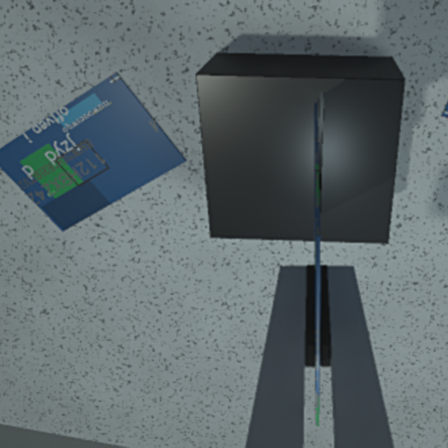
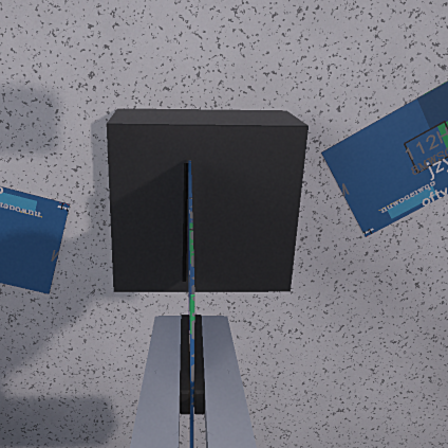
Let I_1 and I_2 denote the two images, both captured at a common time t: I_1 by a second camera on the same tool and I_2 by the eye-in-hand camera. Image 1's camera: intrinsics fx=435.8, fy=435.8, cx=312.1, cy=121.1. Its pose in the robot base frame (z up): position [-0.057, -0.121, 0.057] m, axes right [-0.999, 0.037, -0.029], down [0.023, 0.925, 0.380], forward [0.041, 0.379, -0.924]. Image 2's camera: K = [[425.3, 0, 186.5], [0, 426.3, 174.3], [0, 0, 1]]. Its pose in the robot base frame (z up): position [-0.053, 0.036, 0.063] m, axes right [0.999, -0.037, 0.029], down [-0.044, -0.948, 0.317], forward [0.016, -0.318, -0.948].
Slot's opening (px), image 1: [320, 155]
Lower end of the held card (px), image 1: [315, 165]
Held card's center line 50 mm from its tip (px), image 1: [316, 240]
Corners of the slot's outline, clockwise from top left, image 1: [319, 92], [324, 92], [320, 211], [316, 211]
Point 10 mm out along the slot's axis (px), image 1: [319, 167]
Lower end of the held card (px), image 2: [189, 222]
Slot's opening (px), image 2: [185, 225]
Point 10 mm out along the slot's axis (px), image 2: [185, 236]
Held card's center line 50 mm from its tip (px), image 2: [190, 296]
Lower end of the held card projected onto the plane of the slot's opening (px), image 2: [189, 218]
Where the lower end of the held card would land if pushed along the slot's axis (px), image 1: [315, 161]

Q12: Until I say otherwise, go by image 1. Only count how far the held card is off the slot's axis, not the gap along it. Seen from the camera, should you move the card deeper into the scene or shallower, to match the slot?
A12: Shallower

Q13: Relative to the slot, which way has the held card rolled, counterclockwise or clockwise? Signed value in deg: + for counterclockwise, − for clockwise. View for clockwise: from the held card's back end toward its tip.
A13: 1

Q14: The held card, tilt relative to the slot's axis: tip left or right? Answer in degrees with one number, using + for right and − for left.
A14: -2

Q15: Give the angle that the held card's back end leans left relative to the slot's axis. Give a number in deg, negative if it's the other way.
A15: -2

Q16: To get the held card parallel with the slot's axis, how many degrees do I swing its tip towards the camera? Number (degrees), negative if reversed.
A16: 2
